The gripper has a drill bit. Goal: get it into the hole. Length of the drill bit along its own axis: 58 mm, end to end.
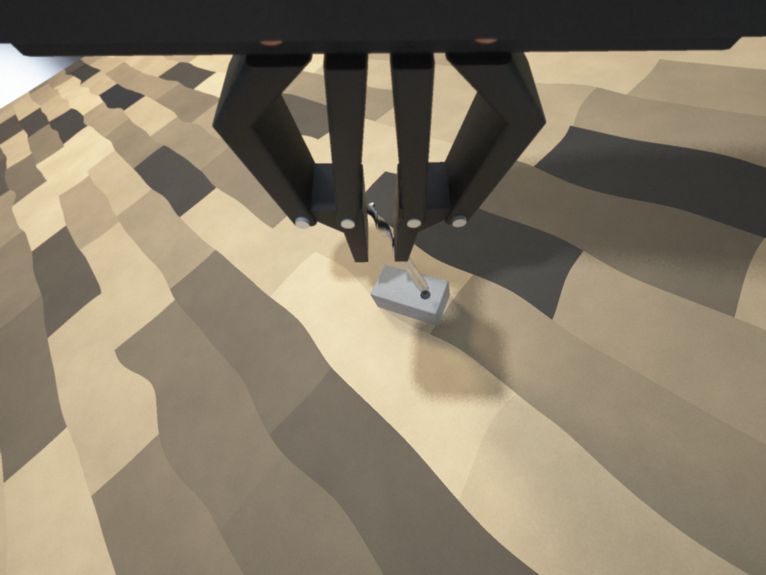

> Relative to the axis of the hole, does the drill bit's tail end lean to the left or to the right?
left
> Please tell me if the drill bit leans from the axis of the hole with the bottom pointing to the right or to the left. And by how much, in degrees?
right, 14.2°
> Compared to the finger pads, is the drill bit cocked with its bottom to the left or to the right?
right
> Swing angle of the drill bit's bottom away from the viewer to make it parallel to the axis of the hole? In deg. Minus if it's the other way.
12.4
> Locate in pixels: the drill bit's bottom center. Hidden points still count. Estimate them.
(423, 286)
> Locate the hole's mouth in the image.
(425, 294)
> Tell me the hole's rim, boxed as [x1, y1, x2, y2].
[420, 290, 430, 299]
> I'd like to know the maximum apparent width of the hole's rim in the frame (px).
10 px
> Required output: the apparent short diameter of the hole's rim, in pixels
9 px
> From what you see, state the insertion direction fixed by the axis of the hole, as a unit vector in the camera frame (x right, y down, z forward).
[0.24, 0.48, 0.85]
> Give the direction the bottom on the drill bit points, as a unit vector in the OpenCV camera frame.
[0.49, 0.57, 0.66]
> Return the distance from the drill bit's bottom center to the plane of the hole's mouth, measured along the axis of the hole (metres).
0.0085 m
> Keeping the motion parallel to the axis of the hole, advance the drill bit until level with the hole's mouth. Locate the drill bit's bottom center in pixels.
(425, 293)
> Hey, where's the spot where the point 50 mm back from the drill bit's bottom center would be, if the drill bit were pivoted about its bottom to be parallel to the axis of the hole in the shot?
(408, 226)
